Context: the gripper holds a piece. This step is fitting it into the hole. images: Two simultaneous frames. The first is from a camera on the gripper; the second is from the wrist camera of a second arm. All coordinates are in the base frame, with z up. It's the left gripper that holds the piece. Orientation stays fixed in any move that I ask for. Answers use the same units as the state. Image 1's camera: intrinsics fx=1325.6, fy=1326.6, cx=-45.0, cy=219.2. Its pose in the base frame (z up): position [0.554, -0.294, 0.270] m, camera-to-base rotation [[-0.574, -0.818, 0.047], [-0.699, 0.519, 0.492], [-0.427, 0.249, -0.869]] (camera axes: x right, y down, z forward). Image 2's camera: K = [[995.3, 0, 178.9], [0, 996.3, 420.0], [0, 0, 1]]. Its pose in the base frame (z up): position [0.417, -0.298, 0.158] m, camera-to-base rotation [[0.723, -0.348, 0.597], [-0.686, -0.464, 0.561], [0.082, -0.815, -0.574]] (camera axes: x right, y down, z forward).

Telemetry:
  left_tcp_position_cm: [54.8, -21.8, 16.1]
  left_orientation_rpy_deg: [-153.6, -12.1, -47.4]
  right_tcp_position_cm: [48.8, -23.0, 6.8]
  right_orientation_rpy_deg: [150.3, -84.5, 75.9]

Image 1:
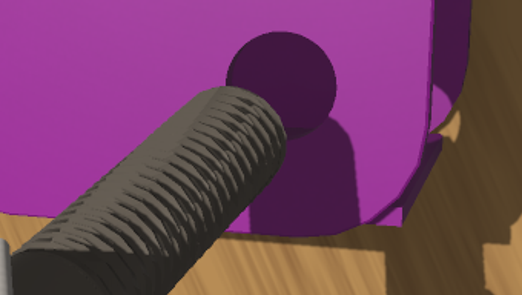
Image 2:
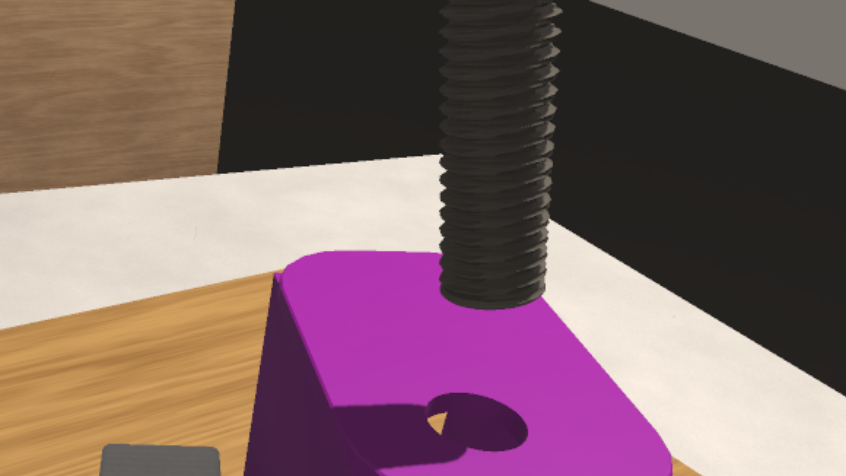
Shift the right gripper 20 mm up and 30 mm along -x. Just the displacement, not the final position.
[-3.0, 0.0, 2.0]
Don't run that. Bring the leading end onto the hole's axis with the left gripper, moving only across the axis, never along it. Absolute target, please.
[55.0, -22.1, 16.1]
